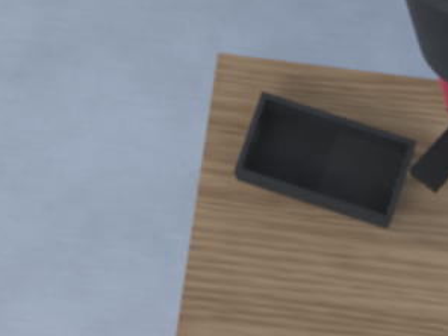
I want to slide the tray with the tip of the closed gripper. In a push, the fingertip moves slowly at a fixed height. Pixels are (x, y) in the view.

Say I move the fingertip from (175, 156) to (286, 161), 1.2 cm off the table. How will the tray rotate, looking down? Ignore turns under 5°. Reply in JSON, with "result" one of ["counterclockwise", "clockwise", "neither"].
{"result": "neither"}
